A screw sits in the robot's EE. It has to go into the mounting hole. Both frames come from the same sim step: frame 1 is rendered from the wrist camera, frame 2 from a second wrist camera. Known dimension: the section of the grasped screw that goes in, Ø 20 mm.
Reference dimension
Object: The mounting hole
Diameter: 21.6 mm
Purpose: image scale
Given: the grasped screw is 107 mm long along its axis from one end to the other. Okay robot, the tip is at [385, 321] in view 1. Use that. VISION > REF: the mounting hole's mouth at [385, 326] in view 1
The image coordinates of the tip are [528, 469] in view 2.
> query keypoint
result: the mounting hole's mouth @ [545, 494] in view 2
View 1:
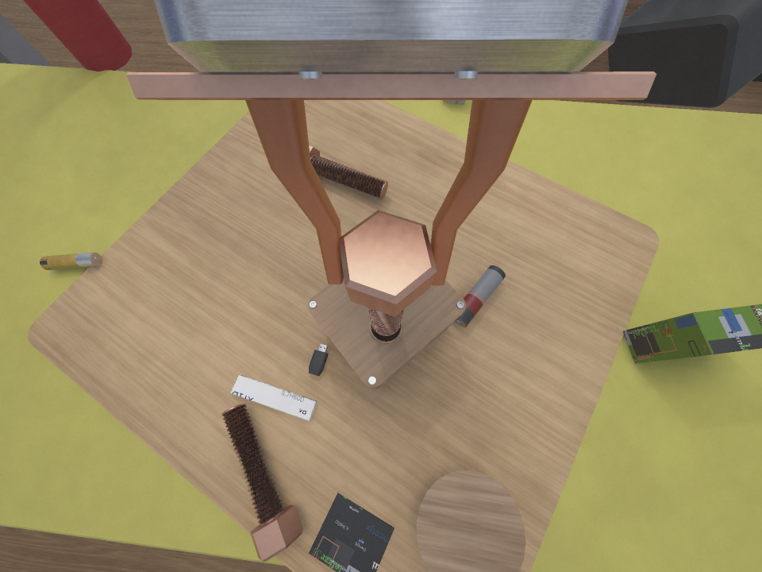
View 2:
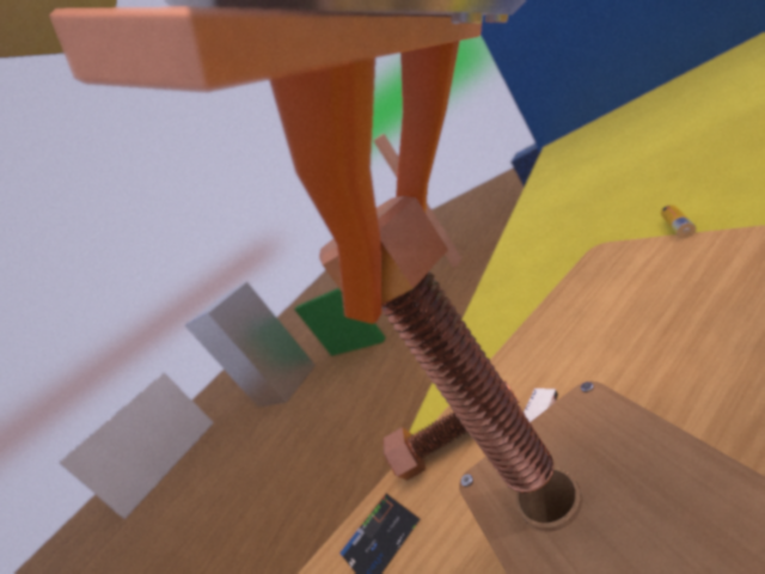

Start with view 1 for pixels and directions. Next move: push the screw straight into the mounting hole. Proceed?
Yes. It's lined up and straight, so guide it straight in.

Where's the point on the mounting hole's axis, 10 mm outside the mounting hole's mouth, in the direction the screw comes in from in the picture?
[386, 323]

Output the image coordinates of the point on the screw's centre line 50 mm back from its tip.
[386, 300]

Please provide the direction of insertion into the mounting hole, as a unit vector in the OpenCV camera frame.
[0.01, 0.33, 0.94]

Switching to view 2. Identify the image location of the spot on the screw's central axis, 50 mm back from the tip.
[459, 368]

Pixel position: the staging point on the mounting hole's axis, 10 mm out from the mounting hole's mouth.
[533, 477]

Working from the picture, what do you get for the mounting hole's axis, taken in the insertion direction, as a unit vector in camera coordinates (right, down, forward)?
[0.56, 0.79, 0.27]

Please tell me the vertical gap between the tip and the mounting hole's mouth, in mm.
14.4 mm

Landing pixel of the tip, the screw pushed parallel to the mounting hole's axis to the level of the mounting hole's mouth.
[546, 494]

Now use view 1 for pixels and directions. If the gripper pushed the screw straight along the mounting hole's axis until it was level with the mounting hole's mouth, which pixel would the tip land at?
[385, 326]
